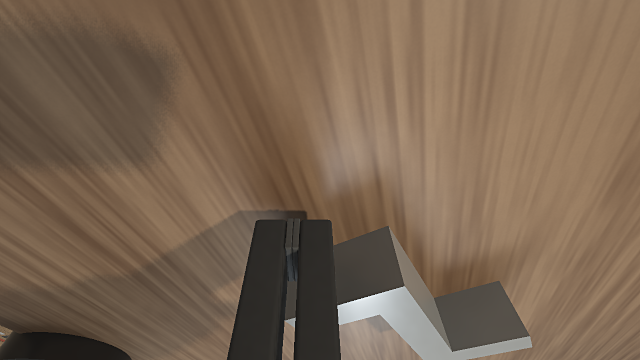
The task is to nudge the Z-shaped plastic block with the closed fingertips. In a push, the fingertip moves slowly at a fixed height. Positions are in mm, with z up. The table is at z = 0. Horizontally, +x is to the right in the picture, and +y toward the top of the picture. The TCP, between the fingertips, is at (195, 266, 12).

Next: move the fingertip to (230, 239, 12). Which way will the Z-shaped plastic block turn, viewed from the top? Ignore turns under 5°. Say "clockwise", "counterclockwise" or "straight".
straight
